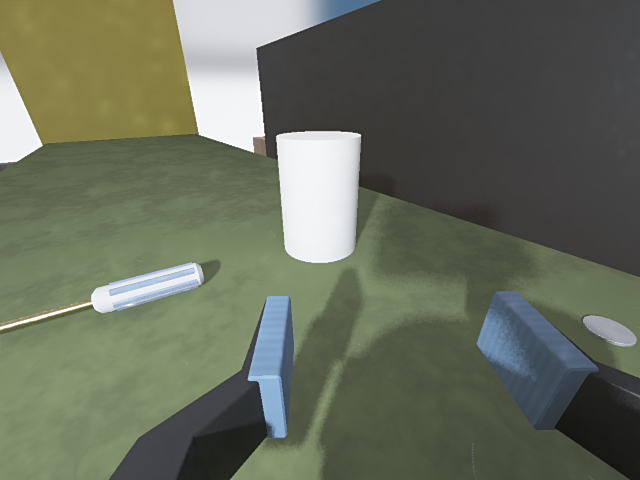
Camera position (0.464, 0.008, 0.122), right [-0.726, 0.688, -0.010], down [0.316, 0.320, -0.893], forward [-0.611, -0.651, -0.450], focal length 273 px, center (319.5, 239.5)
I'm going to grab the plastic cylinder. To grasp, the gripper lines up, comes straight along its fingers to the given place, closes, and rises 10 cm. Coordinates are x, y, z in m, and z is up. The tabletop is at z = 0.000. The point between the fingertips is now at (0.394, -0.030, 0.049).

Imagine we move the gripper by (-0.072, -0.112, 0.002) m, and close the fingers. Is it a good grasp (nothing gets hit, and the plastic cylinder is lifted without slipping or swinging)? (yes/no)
no
